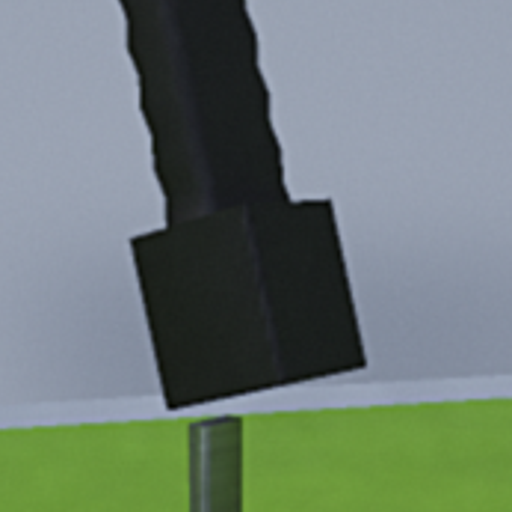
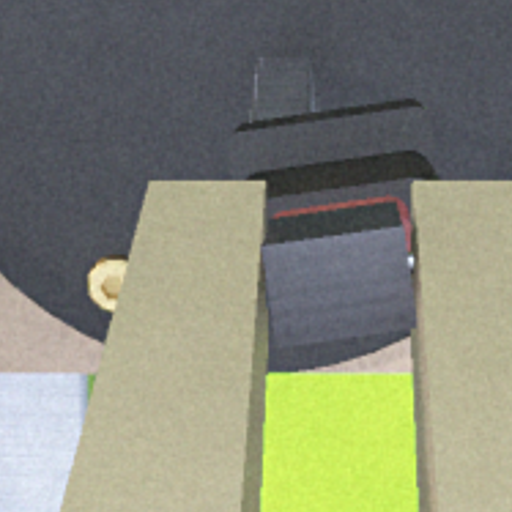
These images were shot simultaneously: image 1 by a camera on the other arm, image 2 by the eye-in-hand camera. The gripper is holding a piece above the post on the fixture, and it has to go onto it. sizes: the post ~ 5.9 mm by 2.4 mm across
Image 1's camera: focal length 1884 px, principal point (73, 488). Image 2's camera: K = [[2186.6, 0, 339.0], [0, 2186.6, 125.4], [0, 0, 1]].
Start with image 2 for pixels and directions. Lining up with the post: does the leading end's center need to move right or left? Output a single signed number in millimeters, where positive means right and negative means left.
-5.4
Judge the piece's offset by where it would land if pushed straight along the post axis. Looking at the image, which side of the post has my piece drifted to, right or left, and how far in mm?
Right, 5.4 mm
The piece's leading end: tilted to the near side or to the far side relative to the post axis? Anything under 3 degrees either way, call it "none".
Far side
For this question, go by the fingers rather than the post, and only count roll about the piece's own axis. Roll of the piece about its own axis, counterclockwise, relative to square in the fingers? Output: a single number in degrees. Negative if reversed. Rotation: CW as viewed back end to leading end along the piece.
8
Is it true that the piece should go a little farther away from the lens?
No
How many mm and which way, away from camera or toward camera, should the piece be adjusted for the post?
1.9 mm toward the camera.
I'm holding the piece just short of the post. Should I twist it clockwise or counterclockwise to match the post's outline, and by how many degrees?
Clockwise, 8 degrees.
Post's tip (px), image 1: (215, 420)
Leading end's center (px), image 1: (268, 389)
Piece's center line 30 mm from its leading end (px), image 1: (200, 74)
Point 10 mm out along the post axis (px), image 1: (215, 313)
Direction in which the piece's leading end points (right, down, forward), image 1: [0.22, 0.98, 0.03]
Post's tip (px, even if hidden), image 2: (279, 152)
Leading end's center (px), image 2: (338, 184)
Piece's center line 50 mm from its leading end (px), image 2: (339, 243)
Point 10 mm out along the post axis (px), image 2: (276, 191)
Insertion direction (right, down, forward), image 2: [0.00, -0.32, 0.95]
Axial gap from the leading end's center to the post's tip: 2.4 mm
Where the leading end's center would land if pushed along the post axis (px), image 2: (338, 174)
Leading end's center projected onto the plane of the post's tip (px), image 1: (268, 415)
